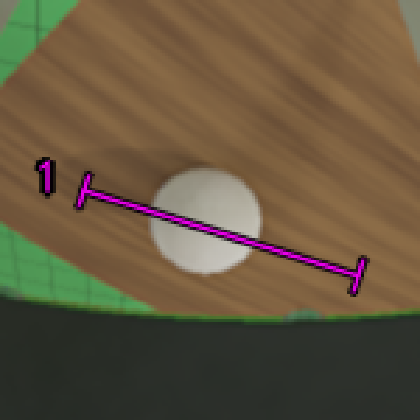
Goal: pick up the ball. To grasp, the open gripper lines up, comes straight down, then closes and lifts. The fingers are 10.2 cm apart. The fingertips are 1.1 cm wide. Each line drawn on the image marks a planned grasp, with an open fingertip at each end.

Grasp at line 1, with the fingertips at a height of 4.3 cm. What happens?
The fingers miss it, and close on air.
